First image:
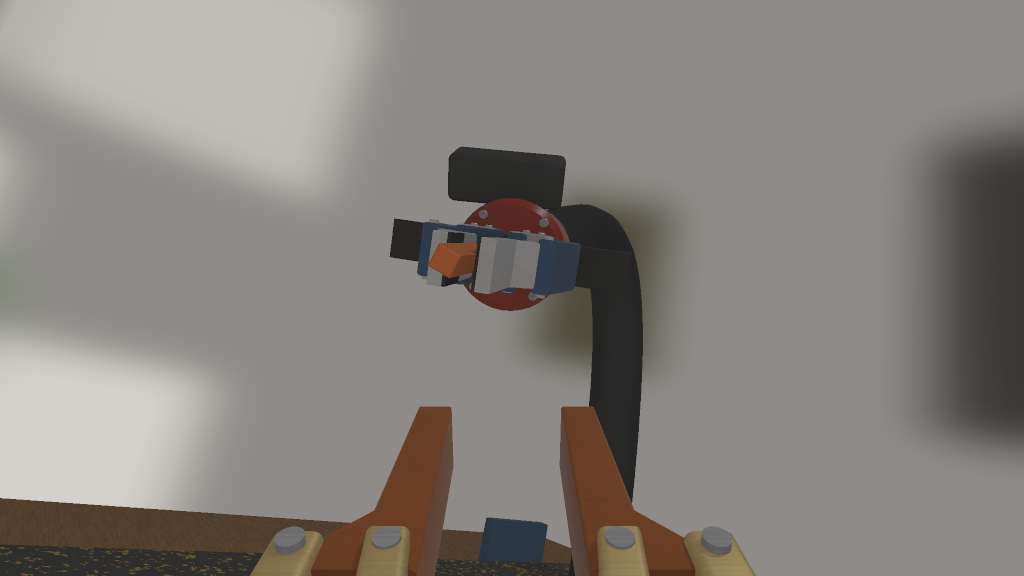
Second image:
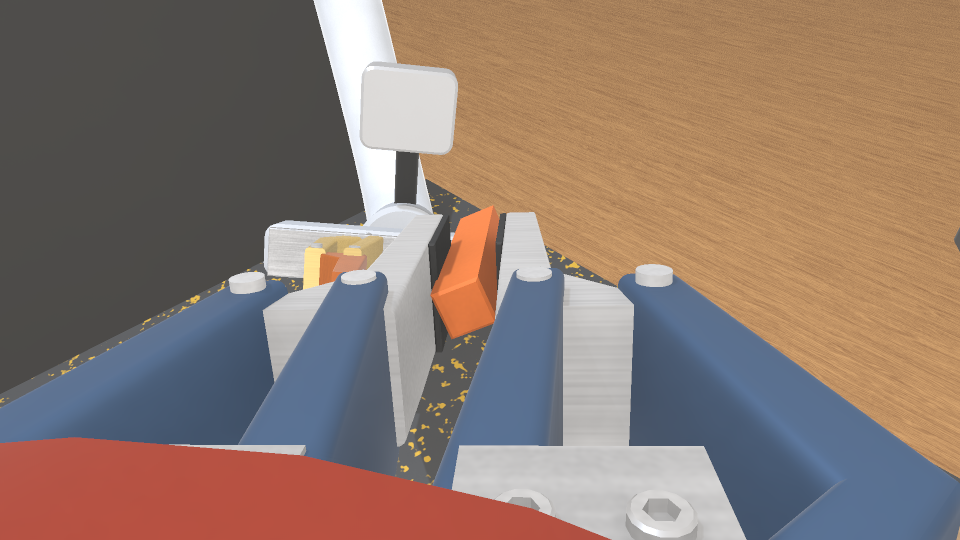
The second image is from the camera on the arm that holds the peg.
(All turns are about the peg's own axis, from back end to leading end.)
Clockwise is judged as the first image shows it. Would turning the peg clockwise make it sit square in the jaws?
no
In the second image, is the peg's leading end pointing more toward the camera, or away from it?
away
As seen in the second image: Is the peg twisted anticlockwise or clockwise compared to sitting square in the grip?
anticlockwise
